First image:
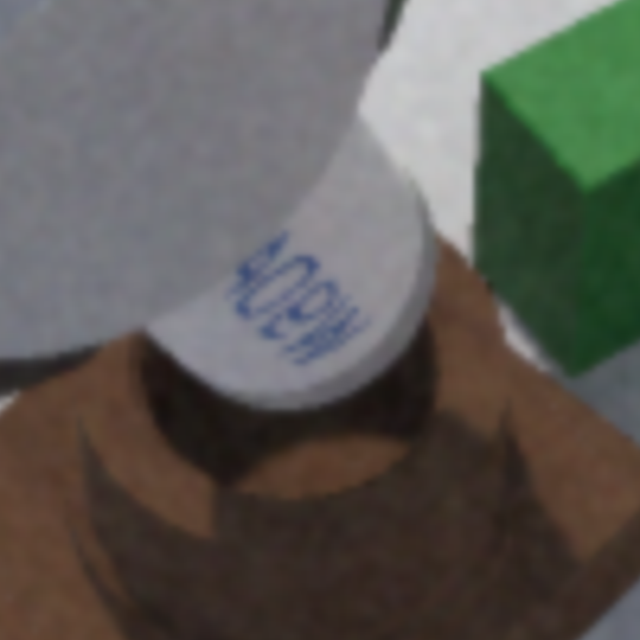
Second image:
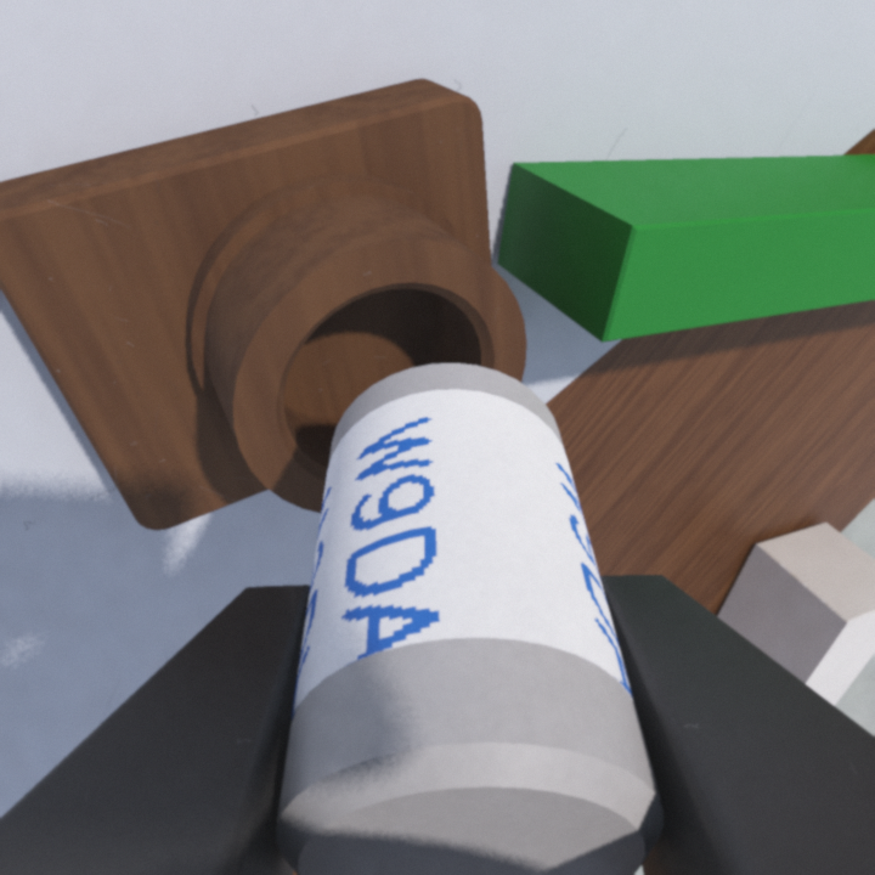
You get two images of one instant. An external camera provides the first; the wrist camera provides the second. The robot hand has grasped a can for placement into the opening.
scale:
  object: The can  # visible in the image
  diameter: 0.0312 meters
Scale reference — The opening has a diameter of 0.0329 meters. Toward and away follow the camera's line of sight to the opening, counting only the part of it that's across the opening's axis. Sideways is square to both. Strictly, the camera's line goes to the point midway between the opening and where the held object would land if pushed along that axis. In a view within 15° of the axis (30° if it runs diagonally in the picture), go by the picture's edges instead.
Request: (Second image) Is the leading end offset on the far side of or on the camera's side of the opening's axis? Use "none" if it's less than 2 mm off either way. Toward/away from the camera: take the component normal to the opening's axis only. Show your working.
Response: The second image: leading end at [445, 451], opening at [392, 393]
The first image: leading end at [302, 272], opening at [290, 360]
Let g be the gap along the axis, d the offset away from the second image's camera, and s the offset to the right in the second image
s ≈ 1.0 mm
In the second image it looks 10.8 mm out along the axis: 0.64 g + 0.77 d - 0.01 s = 10.8
In the first image it looks 9.3 mm out along the axis: 0.56 g - 0.31 d + 0.77 s = 9.3
Solving: g = 15.8 mm, d = 0.9 mm
Answer: none
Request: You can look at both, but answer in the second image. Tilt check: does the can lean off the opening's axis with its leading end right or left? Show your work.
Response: Leading end at [445, 451]
50 mm back along its center line: [469, 840]
If it were straight, that would be at [701, 778]
The difference has a component of 214.5 px left
At about 11.91 px/mm, that's 214.5 / 11.91 = 18.0 mm
Its back end leans asin(18.0 / 50) = 21° that way, so its leading end points right
Answer: Right
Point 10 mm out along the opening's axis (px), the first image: [290, 307]
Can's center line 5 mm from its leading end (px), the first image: [287, 257]
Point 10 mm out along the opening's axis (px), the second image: [419, 428]
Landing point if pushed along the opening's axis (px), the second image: [400, 393]
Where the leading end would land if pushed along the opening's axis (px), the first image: [303, 356]
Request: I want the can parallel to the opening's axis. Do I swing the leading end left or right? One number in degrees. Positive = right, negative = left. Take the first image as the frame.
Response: -18
